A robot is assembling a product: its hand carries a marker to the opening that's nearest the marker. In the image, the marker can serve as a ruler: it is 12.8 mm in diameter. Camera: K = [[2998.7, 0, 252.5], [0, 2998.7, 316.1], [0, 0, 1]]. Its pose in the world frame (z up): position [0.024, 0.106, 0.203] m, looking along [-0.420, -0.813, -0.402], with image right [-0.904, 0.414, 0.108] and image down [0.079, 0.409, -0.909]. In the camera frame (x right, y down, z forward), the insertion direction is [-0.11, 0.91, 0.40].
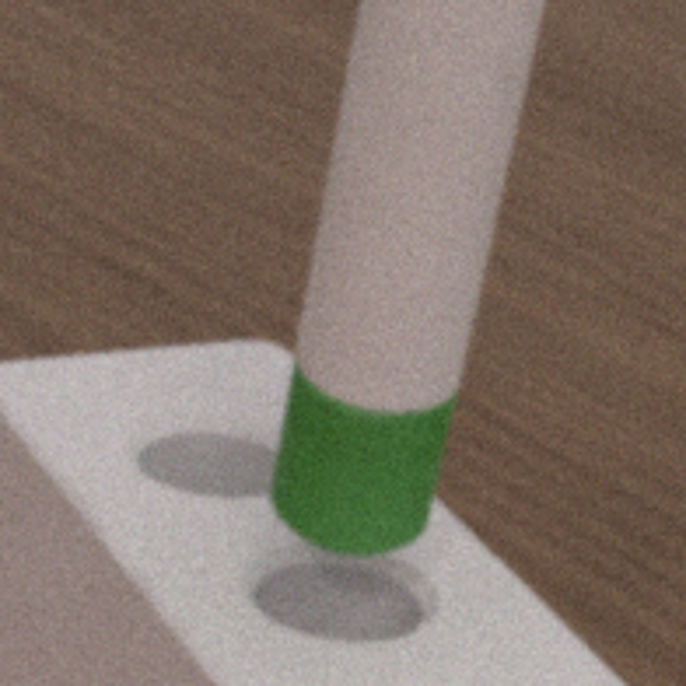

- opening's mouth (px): [340, 590]
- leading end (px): [347, 514]
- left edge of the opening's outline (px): [256, 578]
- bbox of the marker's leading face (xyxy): [280, 473, 414, 555]
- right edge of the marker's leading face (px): [414, 526]
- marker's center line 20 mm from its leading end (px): [390, 303]
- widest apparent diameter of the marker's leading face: 135 px
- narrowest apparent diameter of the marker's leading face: 79 px
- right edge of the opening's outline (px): [424, 602]
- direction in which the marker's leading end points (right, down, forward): [-0.15, 0.83, 0.53]
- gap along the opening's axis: 7.1 mm
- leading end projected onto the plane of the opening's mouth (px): [336, 591]

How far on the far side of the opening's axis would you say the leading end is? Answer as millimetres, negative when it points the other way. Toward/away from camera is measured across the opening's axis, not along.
-0.2

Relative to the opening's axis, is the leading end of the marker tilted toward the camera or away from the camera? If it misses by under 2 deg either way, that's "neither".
away

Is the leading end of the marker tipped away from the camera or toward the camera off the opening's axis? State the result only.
away

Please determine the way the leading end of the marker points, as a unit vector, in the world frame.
[-0.03, -0.15, -0.99]

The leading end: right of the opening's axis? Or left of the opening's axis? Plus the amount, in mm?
0.3 mm left

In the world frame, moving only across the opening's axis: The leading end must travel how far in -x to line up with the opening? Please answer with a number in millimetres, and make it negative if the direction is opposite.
+0.3

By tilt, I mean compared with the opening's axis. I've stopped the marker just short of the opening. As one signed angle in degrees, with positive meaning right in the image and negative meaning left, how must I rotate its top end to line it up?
-3°

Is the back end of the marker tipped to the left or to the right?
right

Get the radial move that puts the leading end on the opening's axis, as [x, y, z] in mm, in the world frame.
[-0.3, 0.0, 0.0]

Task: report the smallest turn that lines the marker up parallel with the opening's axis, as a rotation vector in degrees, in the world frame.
[9, -1, 0]
